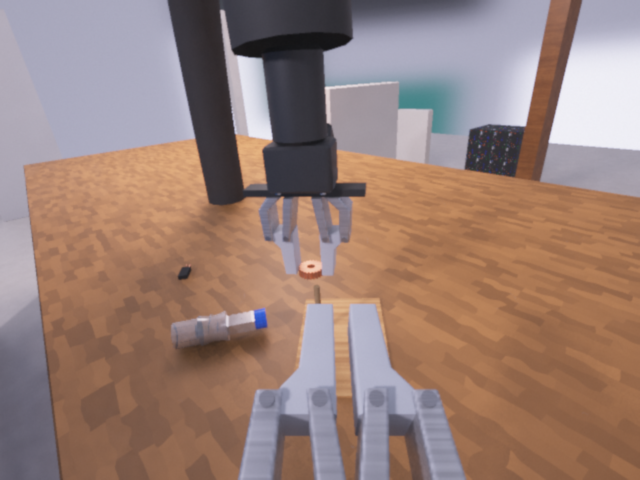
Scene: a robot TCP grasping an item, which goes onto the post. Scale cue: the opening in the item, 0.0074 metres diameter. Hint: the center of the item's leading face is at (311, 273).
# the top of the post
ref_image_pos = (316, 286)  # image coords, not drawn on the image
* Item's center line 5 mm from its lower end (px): (311, 268)
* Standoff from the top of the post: 0.012 m
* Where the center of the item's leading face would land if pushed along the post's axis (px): (312, 284)
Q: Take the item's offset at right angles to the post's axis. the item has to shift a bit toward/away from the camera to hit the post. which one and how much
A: toward, 3 mm
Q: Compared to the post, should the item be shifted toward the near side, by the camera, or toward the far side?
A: Toward the near side, 3 mm.
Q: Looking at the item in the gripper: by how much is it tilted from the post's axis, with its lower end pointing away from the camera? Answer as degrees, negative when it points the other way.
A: -1
